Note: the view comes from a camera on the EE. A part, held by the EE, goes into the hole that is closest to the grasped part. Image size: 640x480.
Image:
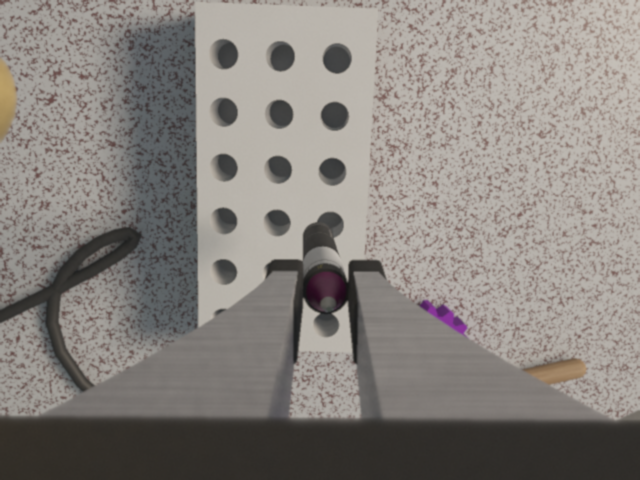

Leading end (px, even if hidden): (317, 236)
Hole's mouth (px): (330, 224)
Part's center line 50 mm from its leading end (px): (321, 262)
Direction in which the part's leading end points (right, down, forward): [-0.03, -0.17, 0.99]
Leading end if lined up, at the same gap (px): (330, 243)
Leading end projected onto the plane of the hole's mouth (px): (318, 219)
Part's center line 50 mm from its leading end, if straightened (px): (315, 273)
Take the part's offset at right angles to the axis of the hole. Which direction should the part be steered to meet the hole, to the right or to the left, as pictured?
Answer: It should be steered to the right.
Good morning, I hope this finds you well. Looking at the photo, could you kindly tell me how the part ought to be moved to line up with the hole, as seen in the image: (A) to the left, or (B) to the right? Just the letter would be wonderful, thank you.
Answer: B
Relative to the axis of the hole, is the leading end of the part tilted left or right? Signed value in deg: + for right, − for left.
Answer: -2
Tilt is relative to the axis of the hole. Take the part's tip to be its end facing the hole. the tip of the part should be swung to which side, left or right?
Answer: right
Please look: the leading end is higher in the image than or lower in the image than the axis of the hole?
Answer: Higher
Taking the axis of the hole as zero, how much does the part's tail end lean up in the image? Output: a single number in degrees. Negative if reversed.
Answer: 4
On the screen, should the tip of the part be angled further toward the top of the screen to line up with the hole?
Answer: Yes
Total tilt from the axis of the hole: 5 degrees
